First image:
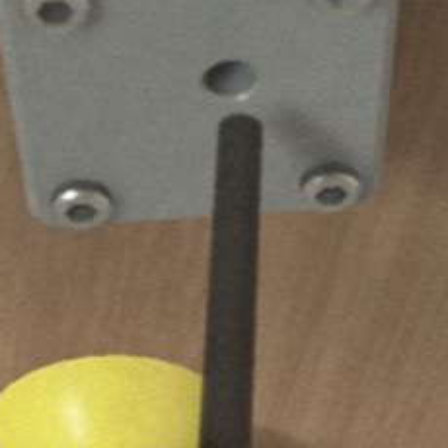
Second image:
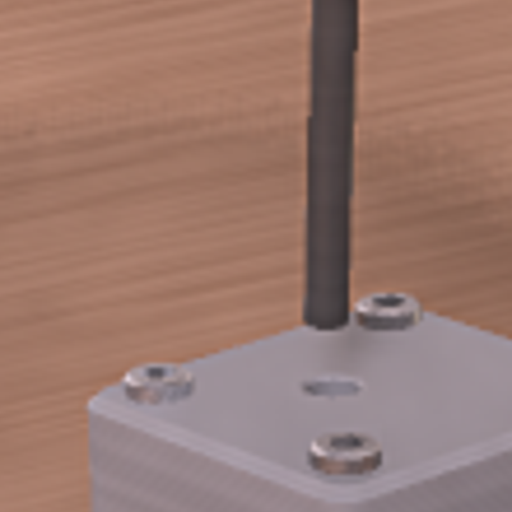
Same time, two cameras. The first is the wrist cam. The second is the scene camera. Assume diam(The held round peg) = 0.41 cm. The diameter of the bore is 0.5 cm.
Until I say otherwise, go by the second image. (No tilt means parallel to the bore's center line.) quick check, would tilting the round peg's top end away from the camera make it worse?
no
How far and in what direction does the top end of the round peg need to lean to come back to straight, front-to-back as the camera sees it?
7° away from the camera
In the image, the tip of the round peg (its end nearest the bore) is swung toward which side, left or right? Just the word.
left
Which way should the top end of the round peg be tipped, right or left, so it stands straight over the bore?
It should be tipped left.
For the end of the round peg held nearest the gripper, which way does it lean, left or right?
right
